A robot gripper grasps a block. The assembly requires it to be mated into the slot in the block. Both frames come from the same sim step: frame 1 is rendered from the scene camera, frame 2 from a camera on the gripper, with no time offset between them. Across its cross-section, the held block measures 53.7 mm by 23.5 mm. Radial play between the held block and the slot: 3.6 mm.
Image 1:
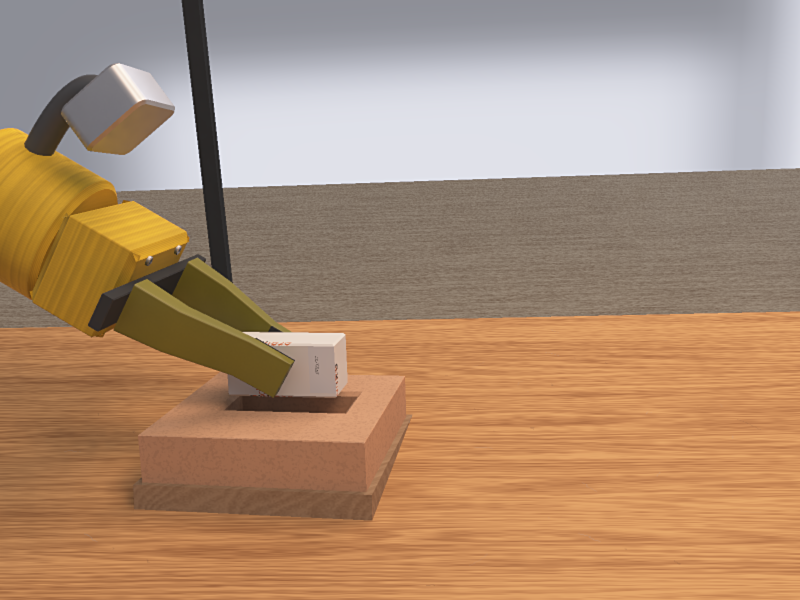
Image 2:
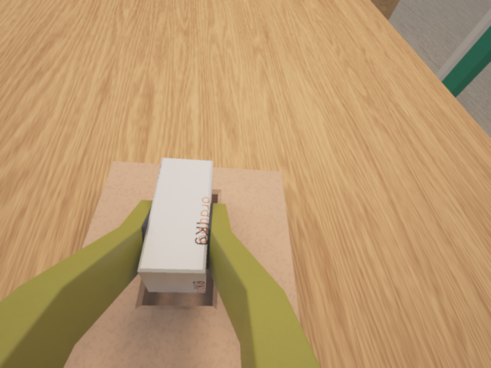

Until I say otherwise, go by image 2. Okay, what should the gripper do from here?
It's lined up and straight, so guide it straight in.
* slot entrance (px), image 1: (290, 400)
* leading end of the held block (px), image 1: (289, 390)
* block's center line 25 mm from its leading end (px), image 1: (286, 340)
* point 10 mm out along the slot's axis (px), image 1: (289, 381)
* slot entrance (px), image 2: (184, 240)
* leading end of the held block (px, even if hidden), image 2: (184, 235)
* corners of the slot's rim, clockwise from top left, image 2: (163, 189), (218, 192), (212, 305), (140, 304)
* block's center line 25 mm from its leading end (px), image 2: (180, 208)
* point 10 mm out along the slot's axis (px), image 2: (183, 231)
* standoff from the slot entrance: 5 mm
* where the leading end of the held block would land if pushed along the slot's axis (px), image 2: (185, 240)
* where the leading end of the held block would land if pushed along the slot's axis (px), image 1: (289, 400)

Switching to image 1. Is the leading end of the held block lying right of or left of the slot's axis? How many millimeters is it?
0 mm
